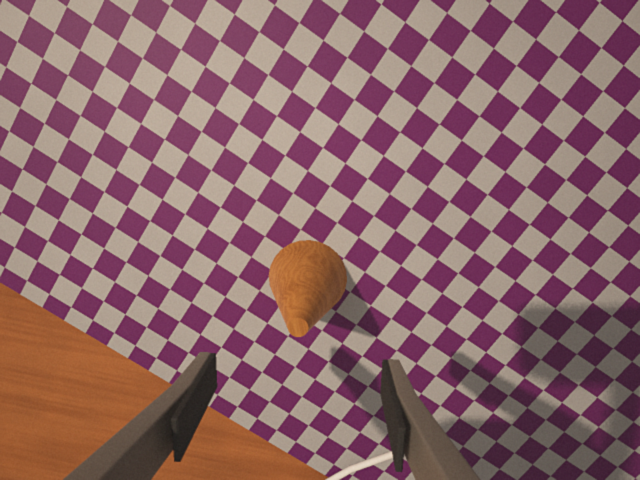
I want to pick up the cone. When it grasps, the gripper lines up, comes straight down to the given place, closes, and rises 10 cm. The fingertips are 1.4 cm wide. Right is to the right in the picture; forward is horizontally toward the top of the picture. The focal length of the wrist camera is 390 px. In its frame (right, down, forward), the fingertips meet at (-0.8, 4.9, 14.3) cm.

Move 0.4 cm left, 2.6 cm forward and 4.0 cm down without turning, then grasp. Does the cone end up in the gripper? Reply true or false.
false
